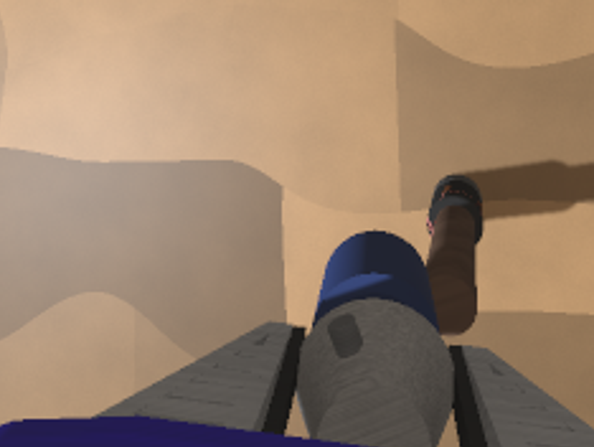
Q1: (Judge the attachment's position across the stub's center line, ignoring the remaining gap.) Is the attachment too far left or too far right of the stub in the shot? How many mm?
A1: Left, 16 mm

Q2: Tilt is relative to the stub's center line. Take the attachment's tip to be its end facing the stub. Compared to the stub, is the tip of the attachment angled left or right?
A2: Left.
